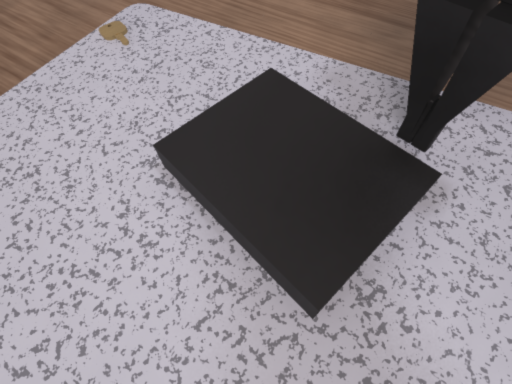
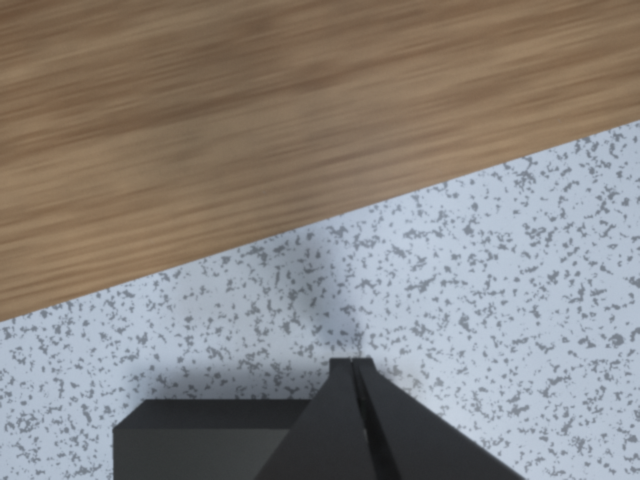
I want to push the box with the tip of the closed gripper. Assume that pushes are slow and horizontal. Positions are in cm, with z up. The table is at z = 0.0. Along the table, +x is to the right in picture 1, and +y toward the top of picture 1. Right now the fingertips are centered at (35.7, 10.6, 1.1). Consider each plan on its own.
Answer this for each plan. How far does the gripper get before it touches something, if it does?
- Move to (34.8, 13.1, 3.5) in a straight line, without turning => All the way
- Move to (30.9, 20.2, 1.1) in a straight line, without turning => All the way
